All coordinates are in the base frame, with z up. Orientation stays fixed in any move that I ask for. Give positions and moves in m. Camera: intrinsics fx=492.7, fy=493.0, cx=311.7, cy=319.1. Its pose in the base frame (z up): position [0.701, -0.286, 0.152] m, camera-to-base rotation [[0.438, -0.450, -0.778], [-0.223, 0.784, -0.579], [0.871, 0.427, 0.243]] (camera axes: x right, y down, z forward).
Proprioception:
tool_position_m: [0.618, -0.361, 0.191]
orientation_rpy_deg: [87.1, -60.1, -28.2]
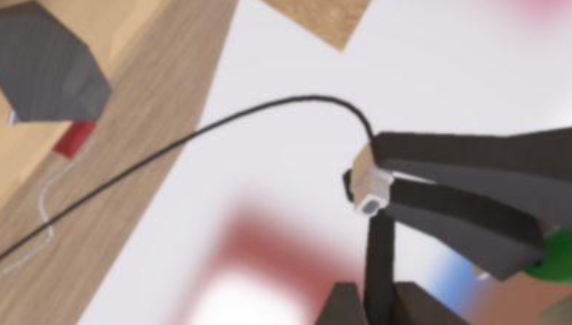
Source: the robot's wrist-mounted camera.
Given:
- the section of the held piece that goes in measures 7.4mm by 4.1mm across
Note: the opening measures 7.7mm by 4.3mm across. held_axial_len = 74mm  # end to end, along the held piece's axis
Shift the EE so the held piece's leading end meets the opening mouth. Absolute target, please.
[0.596, -0.389, 0.197]
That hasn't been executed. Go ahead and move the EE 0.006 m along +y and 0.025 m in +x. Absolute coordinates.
[0.643, -0.355, 0.191]
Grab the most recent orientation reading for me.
[87.1, -60.1, -28.2]
